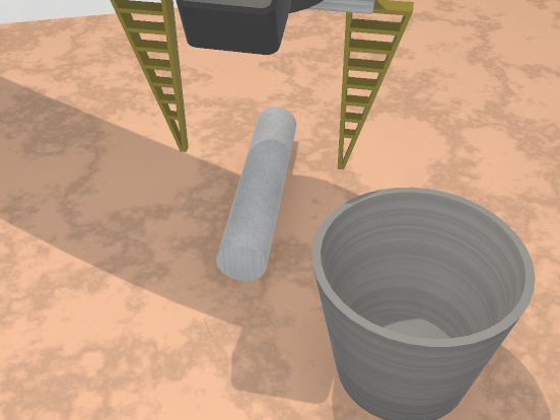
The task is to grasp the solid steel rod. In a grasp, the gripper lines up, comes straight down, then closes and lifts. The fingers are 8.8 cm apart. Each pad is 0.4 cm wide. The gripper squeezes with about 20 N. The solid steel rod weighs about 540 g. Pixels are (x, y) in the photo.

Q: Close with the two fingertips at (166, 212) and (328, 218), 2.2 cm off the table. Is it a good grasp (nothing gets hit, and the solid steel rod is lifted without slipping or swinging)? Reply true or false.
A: false
